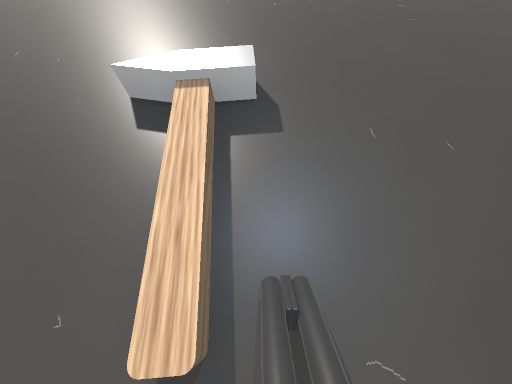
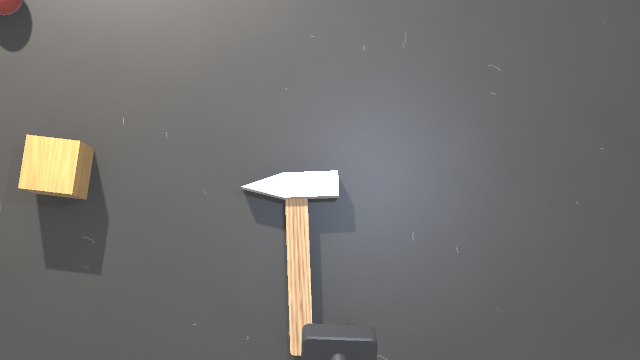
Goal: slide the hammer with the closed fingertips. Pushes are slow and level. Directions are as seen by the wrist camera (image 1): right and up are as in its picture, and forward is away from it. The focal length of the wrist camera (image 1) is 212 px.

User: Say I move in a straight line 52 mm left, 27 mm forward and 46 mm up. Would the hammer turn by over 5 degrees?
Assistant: Yes

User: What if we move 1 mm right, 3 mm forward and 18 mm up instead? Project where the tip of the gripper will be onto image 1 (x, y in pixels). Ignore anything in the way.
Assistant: (286, 238)

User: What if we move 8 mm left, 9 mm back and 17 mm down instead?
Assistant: (266, 340)

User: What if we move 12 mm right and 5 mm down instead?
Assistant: (312, 296)

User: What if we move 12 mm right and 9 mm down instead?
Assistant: (313, 306)
